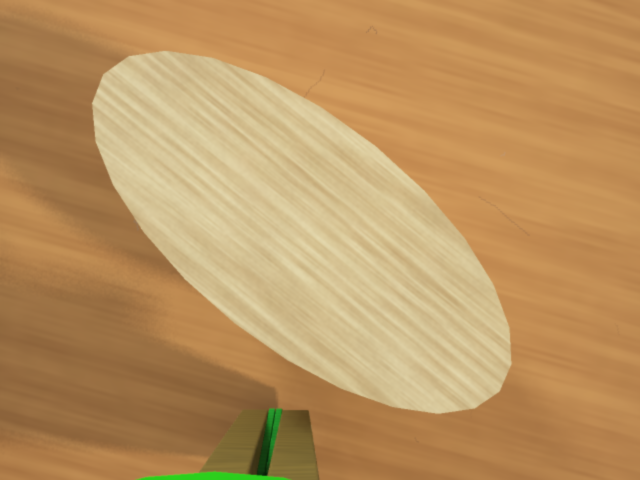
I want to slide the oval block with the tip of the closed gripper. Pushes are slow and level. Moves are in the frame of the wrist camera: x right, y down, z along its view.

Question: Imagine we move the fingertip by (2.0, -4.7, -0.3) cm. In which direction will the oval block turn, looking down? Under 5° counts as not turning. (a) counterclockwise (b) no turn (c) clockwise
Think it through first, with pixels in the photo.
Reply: The push goes from (275, 441) to (361, 243).
In the photo, it goes mostly up.
The center of mass is at (306, 230).
The push's line passes right of the center of mass.
Pushing up, right of the center of mass, turns it counterclockwise.
Answer: a
